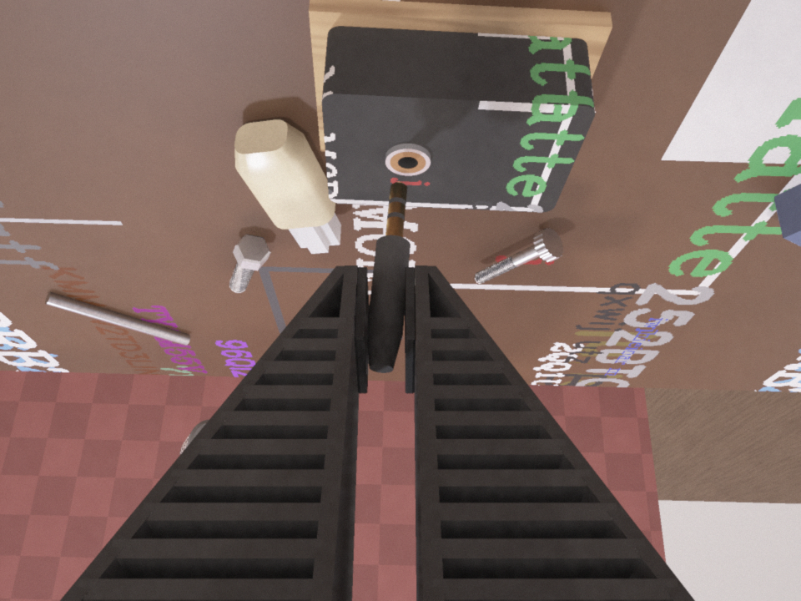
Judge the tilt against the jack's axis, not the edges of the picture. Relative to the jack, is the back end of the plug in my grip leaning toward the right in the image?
No

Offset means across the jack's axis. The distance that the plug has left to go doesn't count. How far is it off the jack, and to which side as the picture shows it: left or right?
2 mm to the left

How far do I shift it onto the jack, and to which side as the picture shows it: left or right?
2 mm to the right
